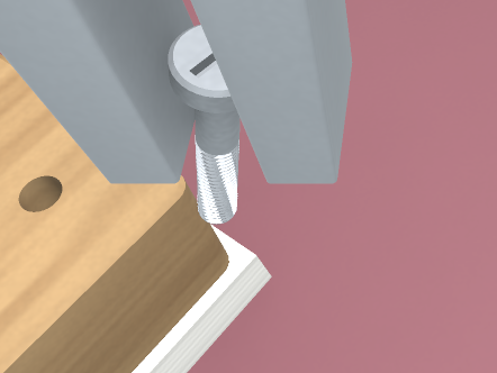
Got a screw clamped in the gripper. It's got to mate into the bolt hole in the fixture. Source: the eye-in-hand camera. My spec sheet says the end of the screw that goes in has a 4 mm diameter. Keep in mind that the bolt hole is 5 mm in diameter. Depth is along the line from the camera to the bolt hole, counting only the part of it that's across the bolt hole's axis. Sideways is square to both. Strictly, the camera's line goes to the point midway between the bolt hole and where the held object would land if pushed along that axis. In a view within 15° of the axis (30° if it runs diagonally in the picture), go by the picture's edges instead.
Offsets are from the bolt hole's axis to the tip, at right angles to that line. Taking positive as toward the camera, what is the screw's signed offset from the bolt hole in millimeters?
+22 mm

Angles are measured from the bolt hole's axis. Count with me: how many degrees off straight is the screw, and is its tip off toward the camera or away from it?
10.8 degrees, away from the camera.

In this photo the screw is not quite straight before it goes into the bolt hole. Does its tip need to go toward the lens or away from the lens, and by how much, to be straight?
Toward the lens, 10.8°

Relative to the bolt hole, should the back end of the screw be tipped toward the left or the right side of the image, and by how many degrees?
Toward the left side, 10.7 degrees

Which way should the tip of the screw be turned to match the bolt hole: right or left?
Right

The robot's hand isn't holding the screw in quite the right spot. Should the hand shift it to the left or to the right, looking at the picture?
It should shift it to the left.
